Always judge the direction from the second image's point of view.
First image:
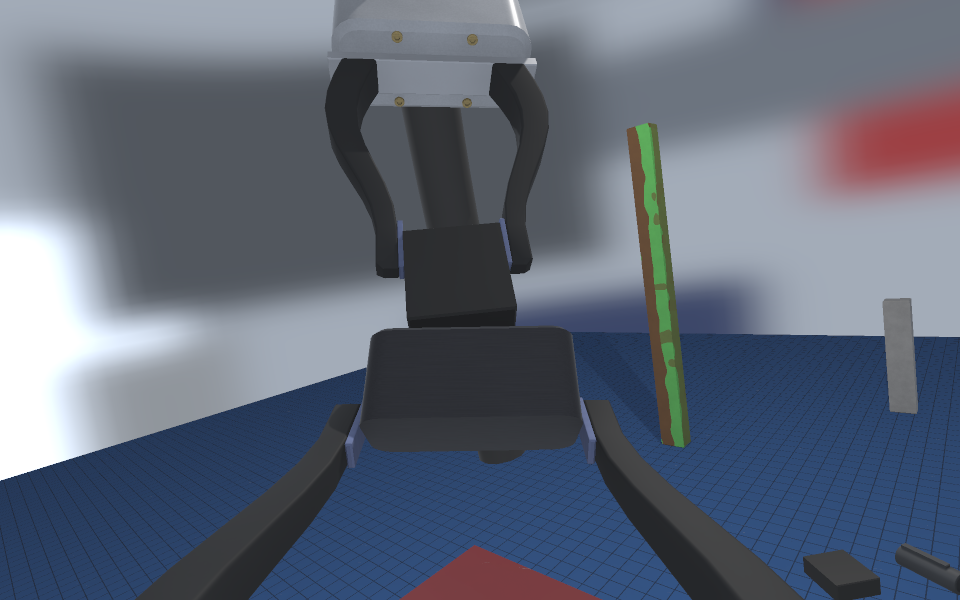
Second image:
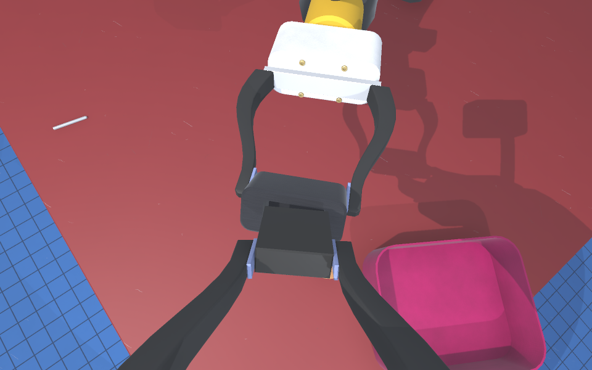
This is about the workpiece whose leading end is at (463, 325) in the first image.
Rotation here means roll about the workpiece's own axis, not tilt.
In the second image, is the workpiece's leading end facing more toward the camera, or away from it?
away

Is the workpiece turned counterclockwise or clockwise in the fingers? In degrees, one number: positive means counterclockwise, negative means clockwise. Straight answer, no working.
-5
